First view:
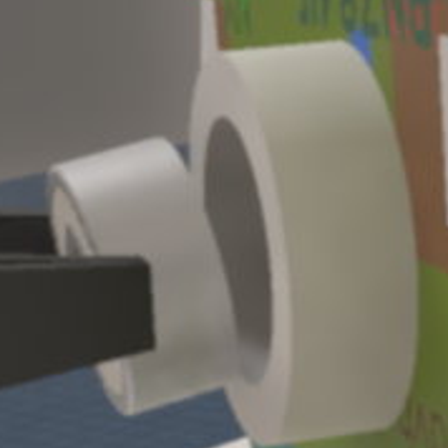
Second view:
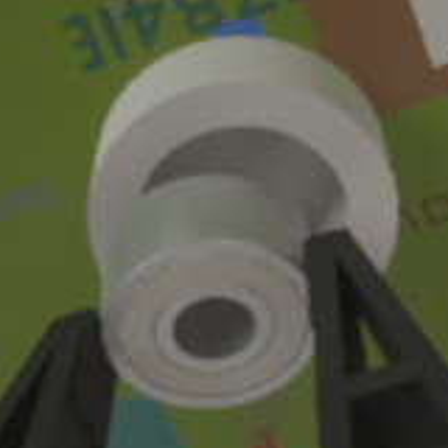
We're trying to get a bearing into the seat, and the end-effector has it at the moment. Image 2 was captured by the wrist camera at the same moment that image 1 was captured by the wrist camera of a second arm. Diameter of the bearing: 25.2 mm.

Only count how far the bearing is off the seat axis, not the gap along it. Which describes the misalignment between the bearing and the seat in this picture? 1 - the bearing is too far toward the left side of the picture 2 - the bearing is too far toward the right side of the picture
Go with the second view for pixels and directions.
1
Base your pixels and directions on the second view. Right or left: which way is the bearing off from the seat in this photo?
It's off to the left.
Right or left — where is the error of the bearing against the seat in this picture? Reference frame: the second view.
Left
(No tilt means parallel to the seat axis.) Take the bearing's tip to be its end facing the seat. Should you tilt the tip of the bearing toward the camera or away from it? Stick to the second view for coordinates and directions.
away
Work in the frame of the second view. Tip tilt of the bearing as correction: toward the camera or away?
As correction, the tip should be tilted 7.7° away from the camera.
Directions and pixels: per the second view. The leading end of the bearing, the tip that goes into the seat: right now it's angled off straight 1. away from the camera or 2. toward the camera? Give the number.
2
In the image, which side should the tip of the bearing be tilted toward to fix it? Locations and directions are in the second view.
Right
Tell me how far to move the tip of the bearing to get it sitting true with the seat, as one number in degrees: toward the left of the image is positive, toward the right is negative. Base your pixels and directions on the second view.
-4.5°
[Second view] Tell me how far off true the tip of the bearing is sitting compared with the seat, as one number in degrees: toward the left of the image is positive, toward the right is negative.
4.5°
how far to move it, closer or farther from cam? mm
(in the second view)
closer, 3.0 mm
